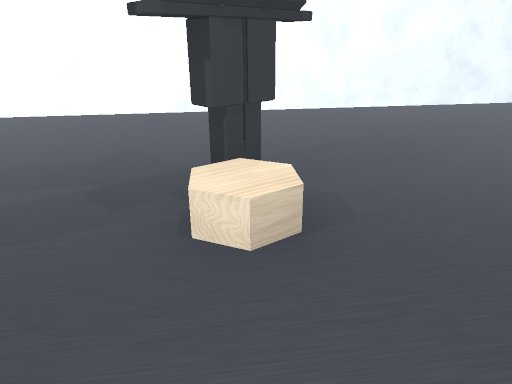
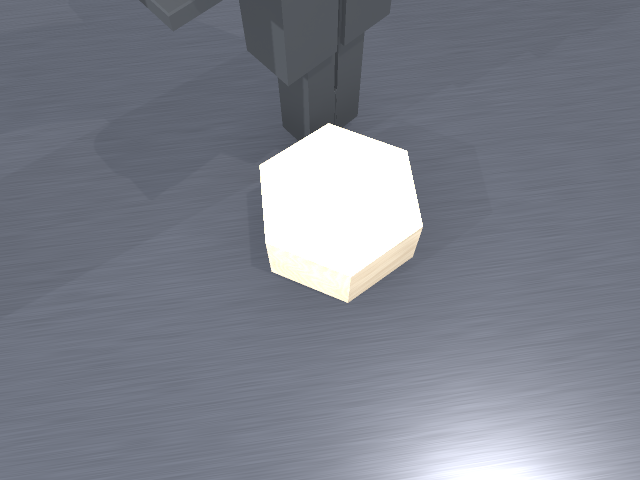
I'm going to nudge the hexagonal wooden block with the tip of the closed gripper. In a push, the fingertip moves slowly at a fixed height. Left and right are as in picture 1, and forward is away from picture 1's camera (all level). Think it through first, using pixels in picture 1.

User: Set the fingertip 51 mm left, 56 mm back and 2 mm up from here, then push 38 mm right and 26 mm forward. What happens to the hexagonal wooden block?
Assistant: Center of mass: [244, 198]
Path: [140, 211] to [212, 193]
Looking along the push, its line passes 28 mm left of the center of mass.
Pushing on the left turns it clockwise.
Answer: It slides, and turns clockwise by about 35° (seen from above).
